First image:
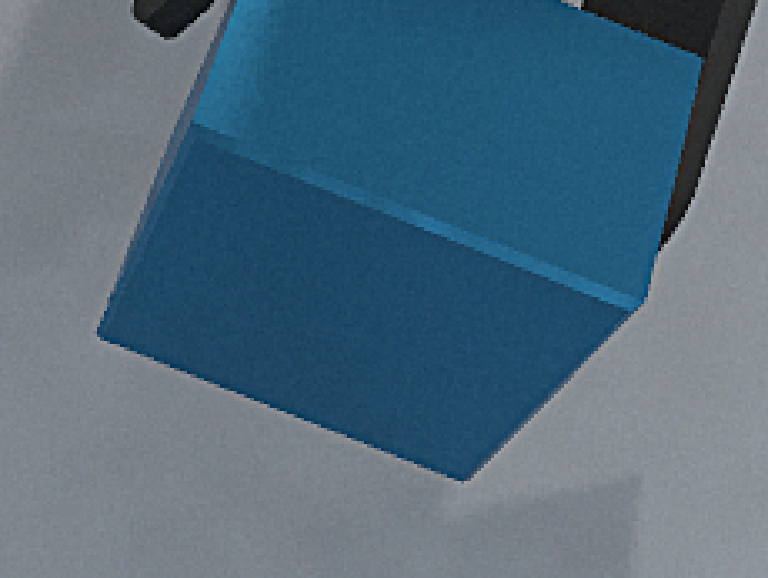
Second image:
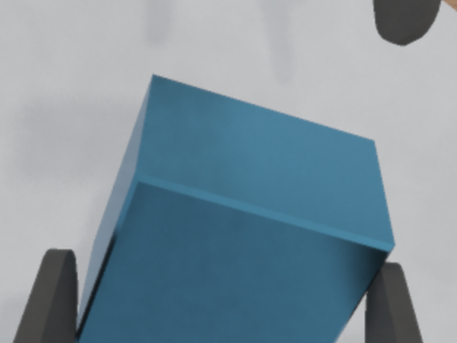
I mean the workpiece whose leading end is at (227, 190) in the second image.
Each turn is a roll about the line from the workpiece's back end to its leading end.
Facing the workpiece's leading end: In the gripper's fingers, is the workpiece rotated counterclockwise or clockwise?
counterclockwise
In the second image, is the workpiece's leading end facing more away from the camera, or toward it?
away
